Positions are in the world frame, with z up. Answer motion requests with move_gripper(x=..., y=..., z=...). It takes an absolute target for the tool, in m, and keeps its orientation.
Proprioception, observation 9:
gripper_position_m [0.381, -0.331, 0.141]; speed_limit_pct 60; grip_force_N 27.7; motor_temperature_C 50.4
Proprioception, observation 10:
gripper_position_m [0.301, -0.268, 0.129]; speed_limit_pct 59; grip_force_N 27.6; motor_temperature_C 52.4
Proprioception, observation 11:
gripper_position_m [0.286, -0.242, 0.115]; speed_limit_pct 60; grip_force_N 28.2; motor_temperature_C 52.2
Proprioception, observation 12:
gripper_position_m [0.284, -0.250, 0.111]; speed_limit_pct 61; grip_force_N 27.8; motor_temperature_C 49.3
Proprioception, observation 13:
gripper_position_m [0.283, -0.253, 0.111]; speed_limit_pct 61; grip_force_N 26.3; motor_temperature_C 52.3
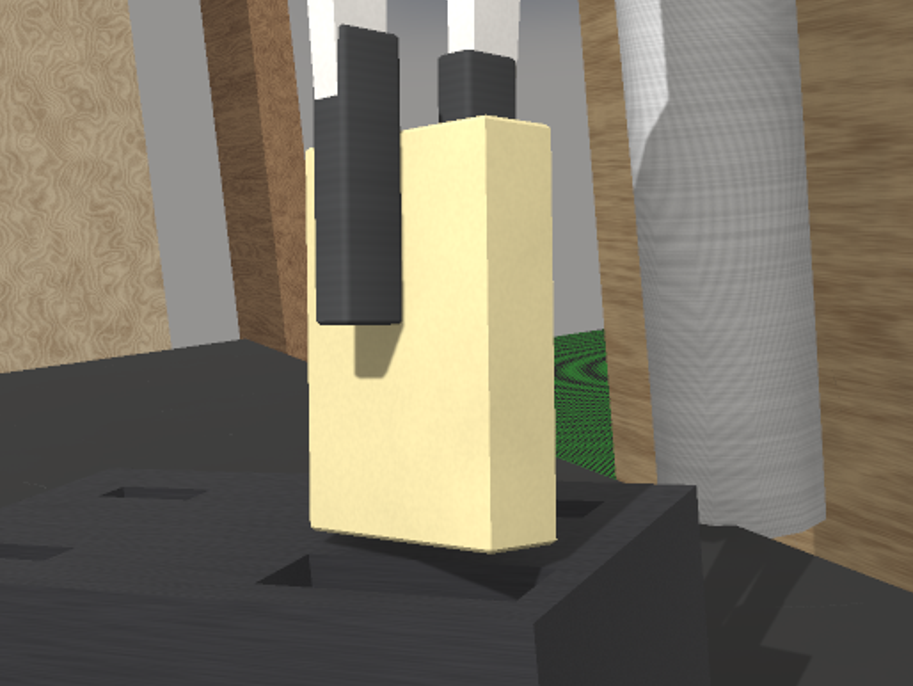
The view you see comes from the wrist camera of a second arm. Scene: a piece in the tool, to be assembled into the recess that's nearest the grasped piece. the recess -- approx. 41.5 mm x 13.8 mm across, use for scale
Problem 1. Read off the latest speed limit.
61%
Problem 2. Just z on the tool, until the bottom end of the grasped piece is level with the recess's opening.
move_gripper(x=0.283, y=-0.253, z=0.108)
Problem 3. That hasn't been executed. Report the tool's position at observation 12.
[0.284, -0.250, 0.111]
